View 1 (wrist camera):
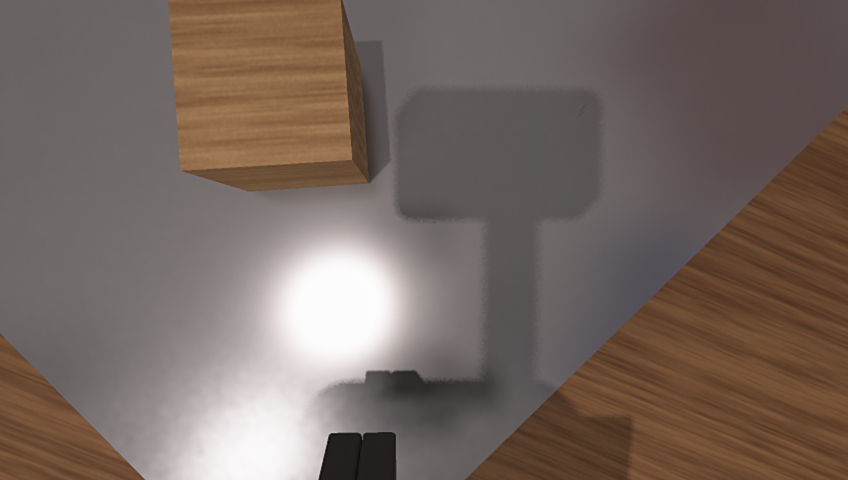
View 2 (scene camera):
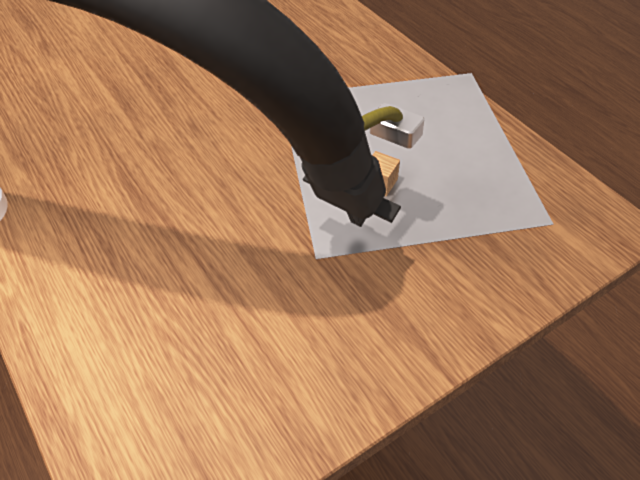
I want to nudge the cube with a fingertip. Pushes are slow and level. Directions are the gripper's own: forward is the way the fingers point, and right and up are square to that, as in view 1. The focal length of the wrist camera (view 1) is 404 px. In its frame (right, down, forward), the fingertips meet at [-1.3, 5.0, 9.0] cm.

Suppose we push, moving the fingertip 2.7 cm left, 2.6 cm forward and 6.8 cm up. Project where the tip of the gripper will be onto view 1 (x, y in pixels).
[244, 137]

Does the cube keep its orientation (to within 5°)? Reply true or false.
false

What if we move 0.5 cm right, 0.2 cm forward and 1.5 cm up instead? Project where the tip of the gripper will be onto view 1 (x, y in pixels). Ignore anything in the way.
[387, 407]

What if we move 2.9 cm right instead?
[494, 463]
